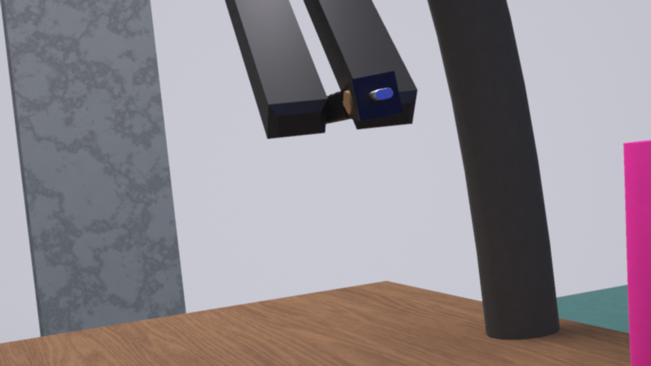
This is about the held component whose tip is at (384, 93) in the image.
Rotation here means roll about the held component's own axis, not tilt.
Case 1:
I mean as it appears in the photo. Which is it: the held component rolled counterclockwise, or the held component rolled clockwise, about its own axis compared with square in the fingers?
Counterclockwise
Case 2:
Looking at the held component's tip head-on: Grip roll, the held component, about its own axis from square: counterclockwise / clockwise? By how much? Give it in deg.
6 deg counterclockwise
